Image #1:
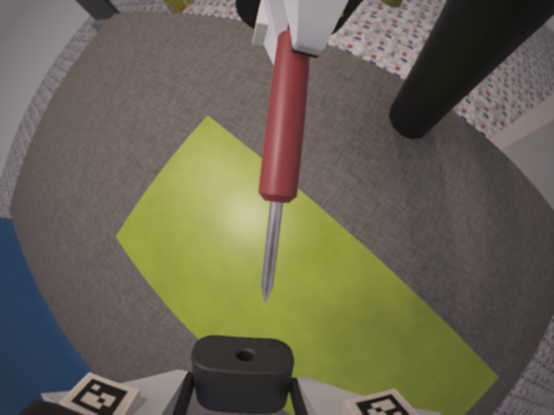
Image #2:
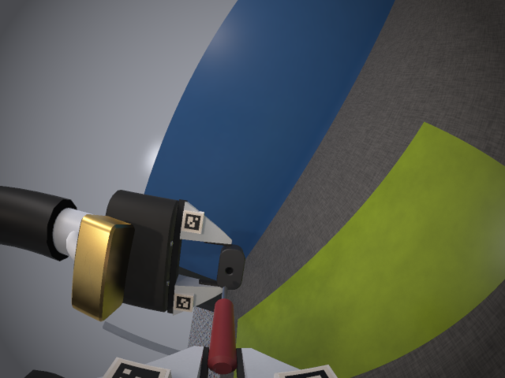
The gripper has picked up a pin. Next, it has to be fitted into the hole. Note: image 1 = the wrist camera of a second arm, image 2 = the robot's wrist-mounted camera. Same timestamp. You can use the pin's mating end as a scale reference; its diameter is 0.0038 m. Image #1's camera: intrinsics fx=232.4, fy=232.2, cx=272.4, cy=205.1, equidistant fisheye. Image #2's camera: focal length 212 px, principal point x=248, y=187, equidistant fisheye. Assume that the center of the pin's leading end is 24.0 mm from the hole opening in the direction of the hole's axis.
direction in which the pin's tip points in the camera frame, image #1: [-0.11, 0.99, 0.05]
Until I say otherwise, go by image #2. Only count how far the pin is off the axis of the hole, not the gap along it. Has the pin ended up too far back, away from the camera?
Yes
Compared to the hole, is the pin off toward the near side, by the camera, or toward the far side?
Toward the far side, 5 mm.
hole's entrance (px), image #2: x=229, y=271
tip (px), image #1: x=265, y=302
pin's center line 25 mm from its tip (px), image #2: x=224, y=300
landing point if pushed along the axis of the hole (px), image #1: x=260, y=359
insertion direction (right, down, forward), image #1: [-0.08, 0.99, 0.06]
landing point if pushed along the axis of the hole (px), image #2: x=225, y=276
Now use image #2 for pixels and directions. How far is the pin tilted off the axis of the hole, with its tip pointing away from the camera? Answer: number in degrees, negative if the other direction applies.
-2
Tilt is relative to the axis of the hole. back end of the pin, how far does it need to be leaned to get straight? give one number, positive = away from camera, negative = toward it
-2°
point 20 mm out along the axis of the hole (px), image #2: x=229, y=278
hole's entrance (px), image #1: x=245, y=354
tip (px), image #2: x=225, y=286
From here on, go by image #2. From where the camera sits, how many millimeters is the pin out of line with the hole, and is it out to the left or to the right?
3 mm, to the left
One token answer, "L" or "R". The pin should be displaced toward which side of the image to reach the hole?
R
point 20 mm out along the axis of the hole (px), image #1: x=247, y=308
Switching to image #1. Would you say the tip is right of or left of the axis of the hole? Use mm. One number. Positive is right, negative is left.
5
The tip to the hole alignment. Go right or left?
left
